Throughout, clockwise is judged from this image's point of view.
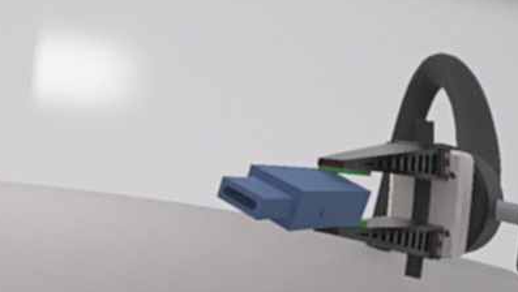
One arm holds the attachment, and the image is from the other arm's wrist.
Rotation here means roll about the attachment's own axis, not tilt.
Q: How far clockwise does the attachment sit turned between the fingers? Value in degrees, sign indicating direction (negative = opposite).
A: 18.2

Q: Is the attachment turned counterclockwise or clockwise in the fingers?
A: Clockwise
